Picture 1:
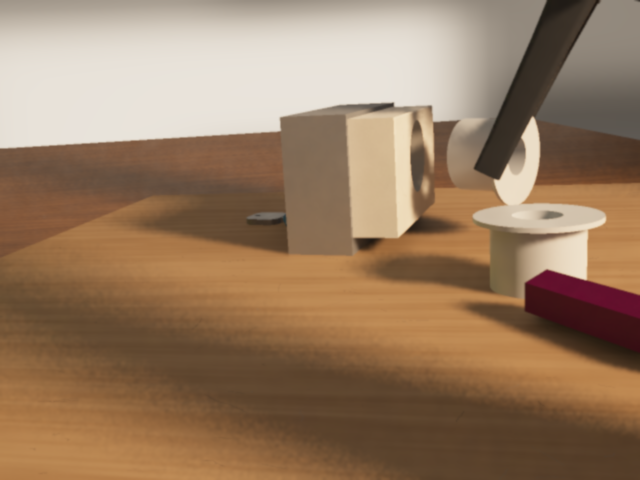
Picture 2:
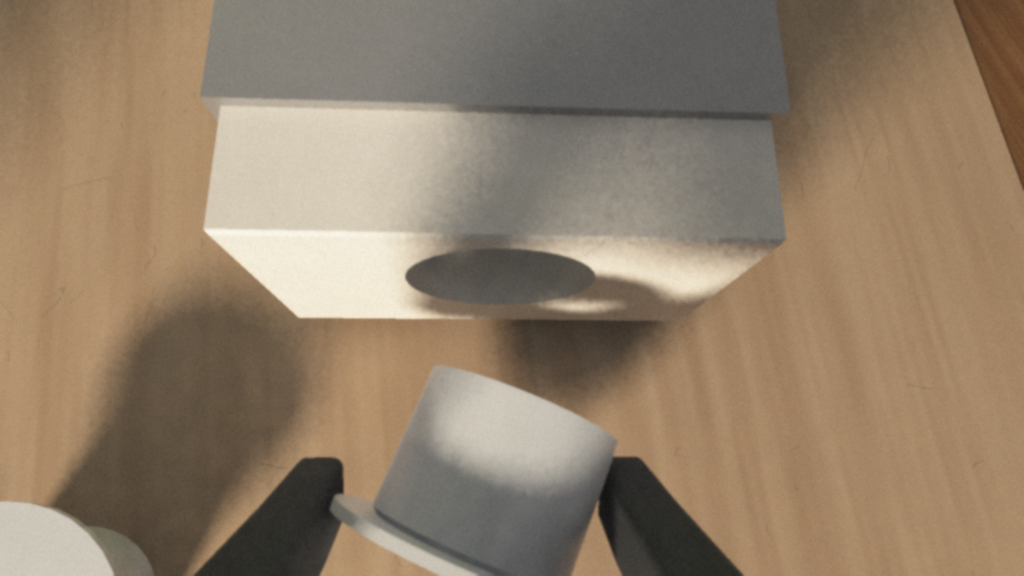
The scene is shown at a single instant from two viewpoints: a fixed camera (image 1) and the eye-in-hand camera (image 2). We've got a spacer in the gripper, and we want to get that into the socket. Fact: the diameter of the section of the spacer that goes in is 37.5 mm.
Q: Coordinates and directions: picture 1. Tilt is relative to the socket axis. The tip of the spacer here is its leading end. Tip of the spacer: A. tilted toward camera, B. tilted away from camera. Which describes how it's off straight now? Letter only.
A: B

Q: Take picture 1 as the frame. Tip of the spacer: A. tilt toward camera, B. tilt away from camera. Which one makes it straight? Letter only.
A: A

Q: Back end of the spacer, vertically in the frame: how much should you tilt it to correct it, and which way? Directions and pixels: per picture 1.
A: 3°, up

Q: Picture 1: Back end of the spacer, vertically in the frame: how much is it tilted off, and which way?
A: 3°, down

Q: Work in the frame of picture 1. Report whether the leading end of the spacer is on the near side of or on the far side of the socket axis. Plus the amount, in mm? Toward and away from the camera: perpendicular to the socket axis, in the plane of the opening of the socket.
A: far side, 4.4 mm

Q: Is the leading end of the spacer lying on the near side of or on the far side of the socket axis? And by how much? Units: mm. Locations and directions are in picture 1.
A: far side, 4.4 mm

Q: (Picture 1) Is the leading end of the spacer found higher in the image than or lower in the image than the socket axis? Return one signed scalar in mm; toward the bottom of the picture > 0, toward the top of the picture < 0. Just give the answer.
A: -0.4

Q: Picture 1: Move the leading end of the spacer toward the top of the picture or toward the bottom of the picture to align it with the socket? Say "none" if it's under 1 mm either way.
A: none
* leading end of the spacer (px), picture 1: (465,154)
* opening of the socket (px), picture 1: (417,156)
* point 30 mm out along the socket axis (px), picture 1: (474,154)
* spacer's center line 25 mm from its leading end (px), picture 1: (509,155)
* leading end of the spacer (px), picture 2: (523,406)
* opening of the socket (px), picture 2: (500,280)
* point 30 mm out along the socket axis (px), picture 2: (500,433)
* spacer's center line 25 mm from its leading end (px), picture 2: (472,536)
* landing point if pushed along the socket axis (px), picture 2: (522,280)
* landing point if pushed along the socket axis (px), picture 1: (419,155)
